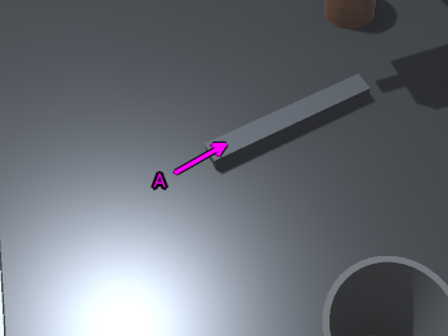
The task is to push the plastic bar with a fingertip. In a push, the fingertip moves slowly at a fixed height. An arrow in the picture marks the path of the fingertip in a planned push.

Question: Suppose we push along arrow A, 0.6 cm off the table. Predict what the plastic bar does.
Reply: It slides along with almost no turn.
